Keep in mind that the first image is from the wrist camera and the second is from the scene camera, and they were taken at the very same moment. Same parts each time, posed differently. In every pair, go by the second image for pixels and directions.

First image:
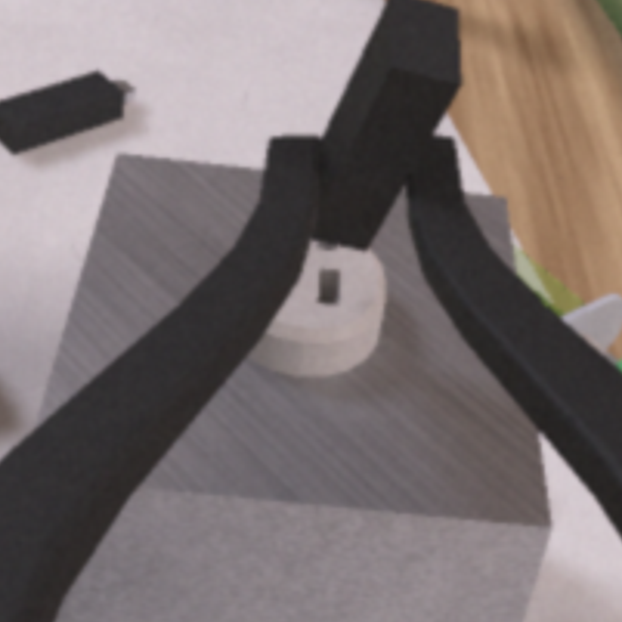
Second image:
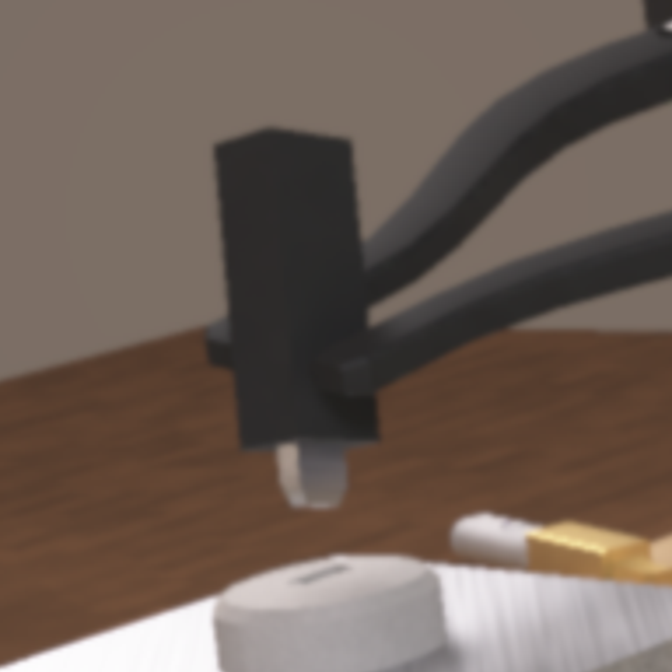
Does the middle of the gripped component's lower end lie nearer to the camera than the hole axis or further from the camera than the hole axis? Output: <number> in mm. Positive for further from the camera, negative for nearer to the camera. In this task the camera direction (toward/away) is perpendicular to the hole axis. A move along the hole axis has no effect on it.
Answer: -2.2

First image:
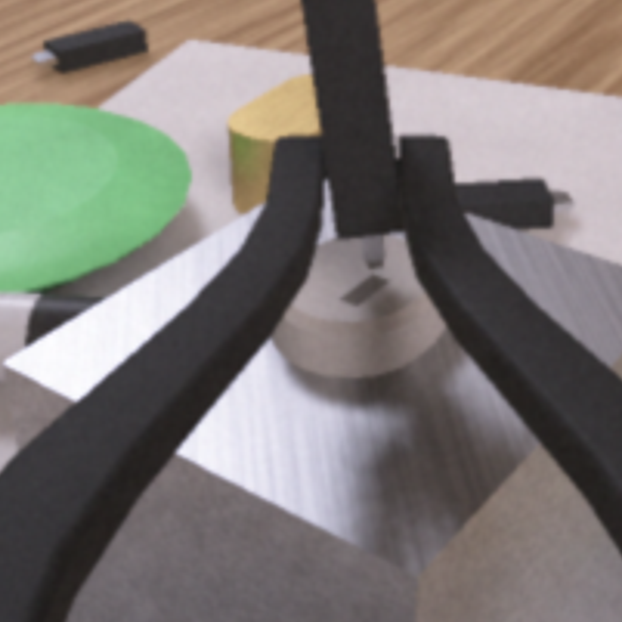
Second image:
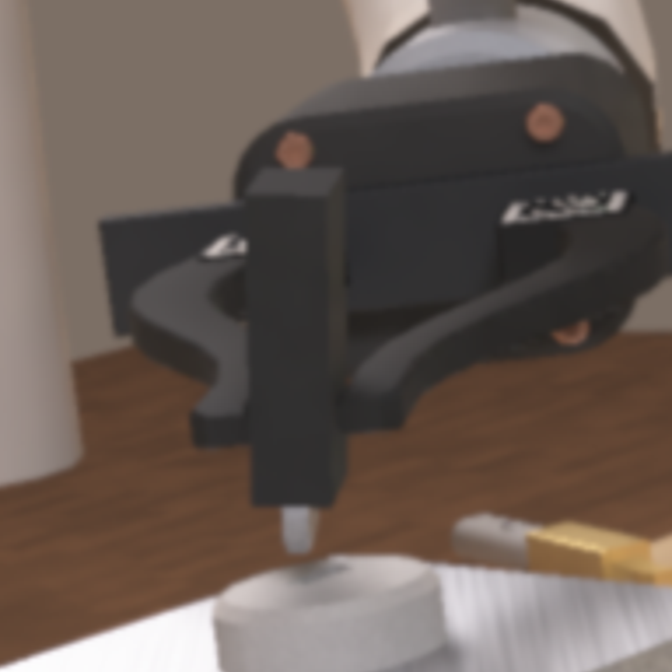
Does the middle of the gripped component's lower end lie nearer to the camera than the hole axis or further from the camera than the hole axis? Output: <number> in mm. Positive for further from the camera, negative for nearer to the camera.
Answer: -1.2

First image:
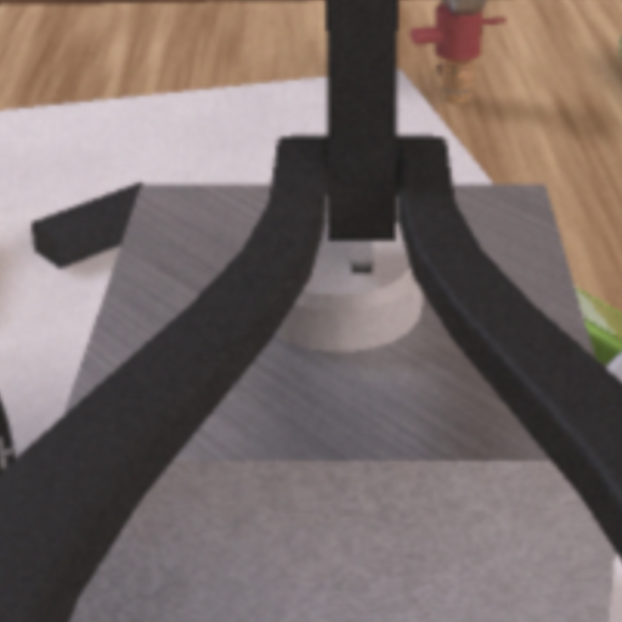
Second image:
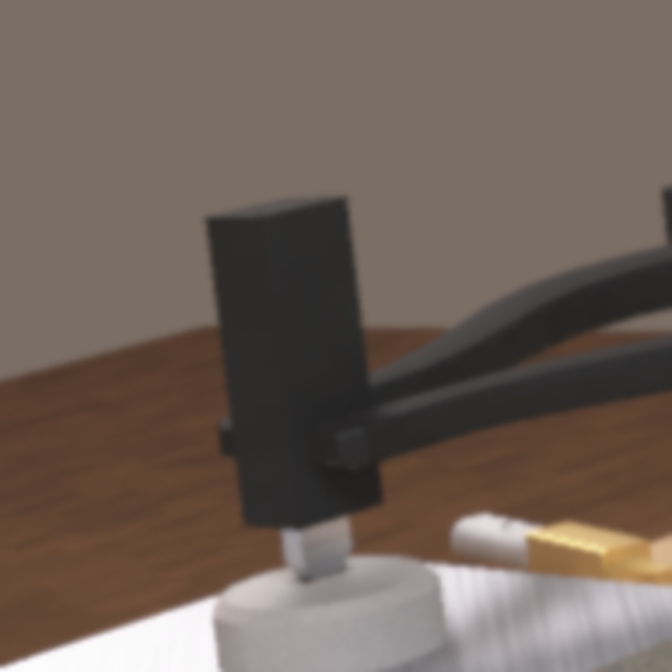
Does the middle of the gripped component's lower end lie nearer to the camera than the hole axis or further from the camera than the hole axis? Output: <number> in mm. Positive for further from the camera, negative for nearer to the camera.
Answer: 0.0

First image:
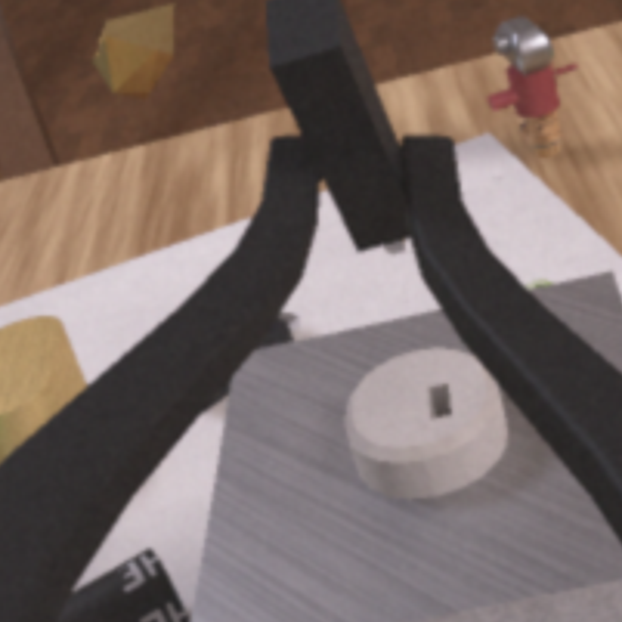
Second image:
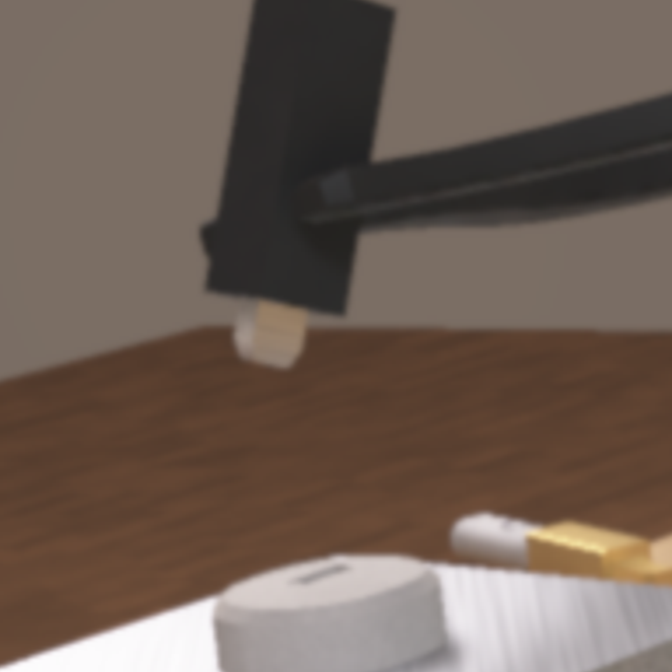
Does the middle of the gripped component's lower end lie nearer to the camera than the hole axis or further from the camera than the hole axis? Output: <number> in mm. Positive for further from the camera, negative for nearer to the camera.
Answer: -3.0

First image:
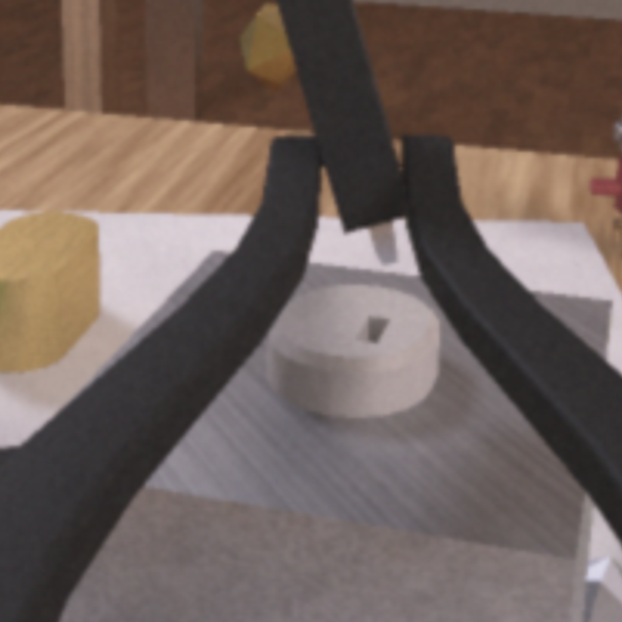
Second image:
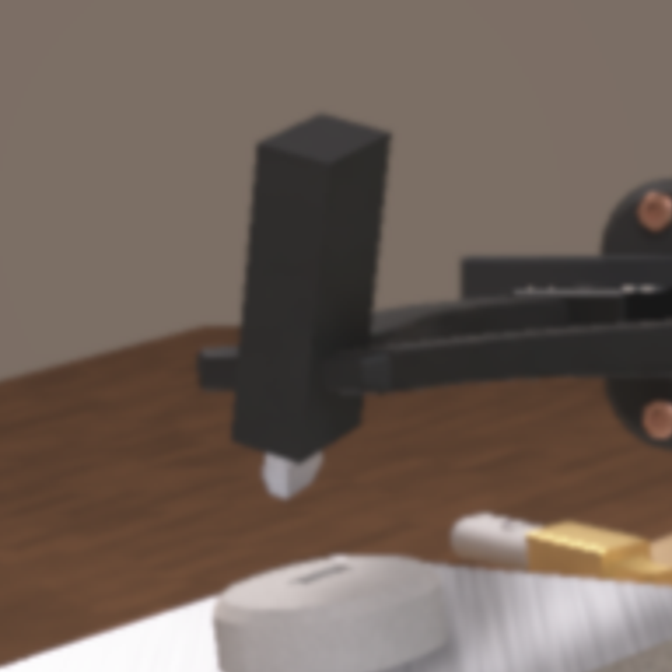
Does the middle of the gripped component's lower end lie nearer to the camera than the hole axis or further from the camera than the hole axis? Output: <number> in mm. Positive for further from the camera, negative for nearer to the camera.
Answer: 0.2
